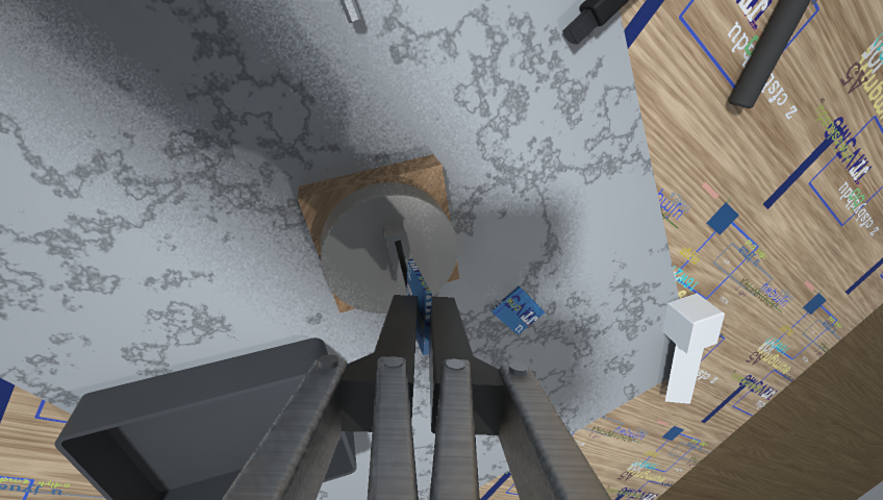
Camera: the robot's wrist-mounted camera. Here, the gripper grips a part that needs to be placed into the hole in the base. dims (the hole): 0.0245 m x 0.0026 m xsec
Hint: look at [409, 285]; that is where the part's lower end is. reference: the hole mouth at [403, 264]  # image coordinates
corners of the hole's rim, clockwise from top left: [394, 241], [400, 240], [411, 285], [405, 287]
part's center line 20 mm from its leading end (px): [419, 308]
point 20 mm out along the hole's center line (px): [412, 290]
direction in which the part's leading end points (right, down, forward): [-0.26, -0.35, 0.90]
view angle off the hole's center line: 33°
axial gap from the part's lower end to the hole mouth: 13.2 mm
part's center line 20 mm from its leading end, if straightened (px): [419, 316]
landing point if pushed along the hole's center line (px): [403, 269]

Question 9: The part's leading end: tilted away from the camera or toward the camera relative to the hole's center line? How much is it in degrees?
9° away

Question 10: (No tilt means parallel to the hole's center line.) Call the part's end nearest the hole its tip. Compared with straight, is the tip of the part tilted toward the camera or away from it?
The tip is tilted 9° away from the camera.

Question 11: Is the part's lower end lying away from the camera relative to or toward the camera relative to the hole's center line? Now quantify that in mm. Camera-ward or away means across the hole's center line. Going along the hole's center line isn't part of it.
2.2 mm away

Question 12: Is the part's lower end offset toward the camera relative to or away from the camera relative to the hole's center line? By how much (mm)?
2.2 mm away

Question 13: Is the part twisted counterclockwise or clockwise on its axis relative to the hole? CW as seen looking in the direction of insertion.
clockwise

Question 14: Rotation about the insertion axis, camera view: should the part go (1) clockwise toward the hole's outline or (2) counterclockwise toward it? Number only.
2

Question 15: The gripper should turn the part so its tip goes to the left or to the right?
So the tip goes to the right.

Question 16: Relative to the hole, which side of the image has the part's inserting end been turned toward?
Left
